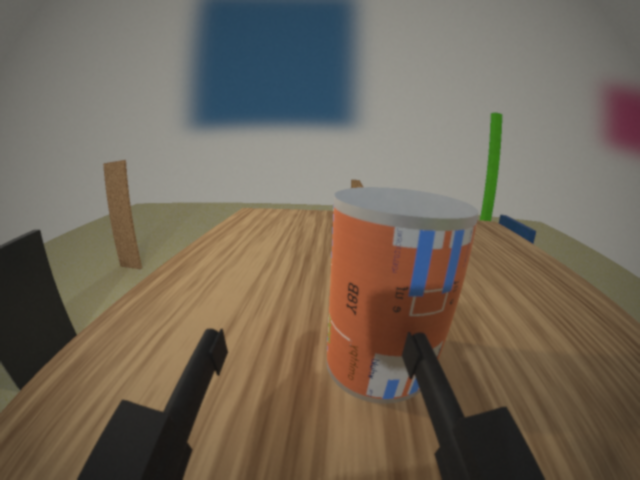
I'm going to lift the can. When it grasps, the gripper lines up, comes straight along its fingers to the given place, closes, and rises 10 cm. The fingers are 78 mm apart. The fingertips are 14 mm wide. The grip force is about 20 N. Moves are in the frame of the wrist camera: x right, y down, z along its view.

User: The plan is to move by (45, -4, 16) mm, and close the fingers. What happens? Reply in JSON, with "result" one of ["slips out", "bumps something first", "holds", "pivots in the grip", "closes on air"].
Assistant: {"result": "slips out"}

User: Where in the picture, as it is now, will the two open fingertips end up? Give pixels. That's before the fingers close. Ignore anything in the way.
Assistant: (329, 323) and (473, 316)

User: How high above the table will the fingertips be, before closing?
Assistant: 55 mm
